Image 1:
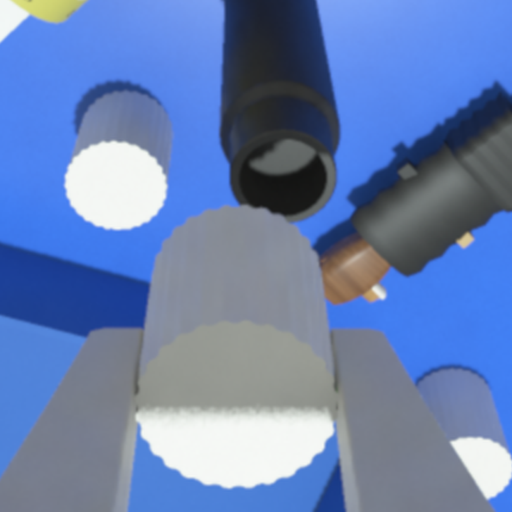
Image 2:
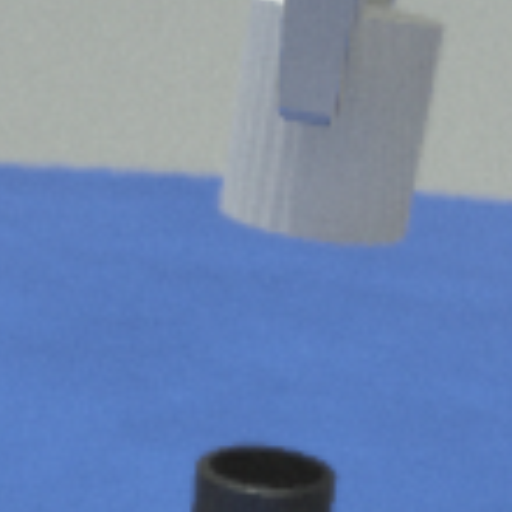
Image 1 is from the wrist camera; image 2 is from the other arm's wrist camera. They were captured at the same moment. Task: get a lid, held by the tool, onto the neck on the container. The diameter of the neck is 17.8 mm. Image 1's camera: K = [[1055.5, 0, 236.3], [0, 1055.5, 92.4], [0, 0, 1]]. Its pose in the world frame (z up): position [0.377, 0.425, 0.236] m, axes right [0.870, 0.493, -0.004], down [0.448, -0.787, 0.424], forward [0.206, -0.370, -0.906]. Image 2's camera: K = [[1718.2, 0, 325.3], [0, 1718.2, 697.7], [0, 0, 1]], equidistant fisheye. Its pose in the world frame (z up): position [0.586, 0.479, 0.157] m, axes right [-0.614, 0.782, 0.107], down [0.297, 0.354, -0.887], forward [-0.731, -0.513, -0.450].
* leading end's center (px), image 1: (236, 279)
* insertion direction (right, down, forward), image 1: [0.00, -0.42, 0.91]
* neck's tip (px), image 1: (283, 178)
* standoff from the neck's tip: 30 mm
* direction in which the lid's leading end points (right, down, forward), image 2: [-0.16, 0.87, 0.46]
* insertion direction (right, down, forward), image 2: [-0.11, 0.89, 0.45]

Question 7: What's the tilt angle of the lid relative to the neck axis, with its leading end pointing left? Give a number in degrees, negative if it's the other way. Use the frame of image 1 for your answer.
0
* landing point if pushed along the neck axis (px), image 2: (288, 451)
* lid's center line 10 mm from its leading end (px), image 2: (325, 142)
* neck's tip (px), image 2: (266, 467)

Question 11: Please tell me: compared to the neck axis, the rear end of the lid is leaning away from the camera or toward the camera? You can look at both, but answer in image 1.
toward

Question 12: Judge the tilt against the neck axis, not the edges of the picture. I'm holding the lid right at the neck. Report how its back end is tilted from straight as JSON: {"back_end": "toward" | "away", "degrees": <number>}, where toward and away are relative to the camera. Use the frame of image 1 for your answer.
{"back_end": "toward", "degrees": 3}
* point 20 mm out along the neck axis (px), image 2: (282, 313)
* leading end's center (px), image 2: (312, 220)
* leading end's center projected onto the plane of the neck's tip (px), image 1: (237, 171)
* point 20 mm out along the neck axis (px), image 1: (288, 246)

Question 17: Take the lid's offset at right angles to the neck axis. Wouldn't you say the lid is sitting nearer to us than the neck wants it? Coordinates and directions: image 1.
Yes

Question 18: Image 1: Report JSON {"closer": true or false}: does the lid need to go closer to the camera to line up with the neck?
{"closer": false}
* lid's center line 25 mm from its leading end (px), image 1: (236, 395)

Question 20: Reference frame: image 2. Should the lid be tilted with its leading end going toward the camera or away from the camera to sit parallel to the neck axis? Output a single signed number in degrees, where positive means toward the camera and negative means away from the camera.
1
